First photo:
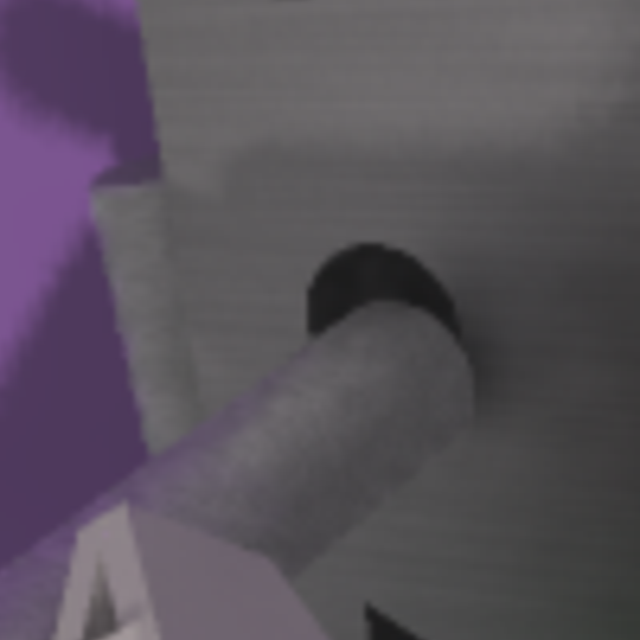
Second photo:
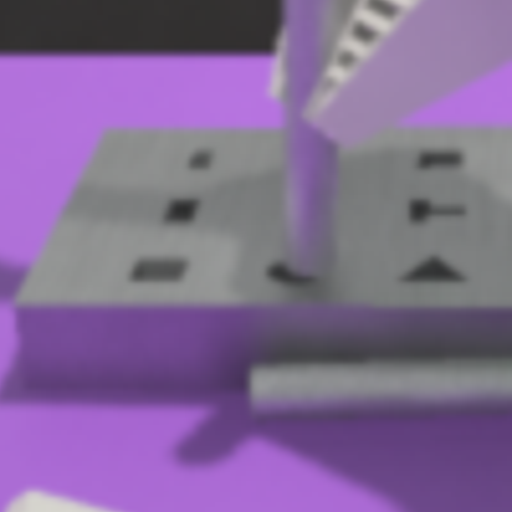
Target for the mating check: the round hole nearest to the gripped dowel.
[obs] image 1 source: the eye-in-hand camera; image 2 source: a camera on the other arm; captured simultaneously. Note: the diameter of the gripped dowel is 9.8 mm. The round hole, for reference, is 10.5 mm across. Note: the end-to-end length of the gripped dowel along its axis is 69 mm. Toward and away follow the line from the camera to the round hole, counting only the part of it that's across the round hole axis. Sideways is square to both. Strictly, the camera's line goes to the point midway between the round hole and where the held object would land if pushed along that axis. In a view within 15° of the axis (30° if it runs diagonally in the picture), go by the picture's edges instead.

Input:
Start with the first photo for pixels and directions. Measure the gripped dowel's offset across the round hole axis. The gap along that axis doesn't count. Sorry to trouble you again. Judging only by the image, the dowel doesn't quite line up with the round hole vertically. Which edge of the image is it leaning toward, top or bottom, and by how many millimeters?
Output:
Bottom, 3.1 mm
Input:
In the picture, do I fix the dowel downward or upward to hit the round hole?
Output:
Fix it upward in the picture.
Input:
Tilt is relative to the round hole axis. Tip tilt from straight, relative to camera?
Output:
6° toward the camera.
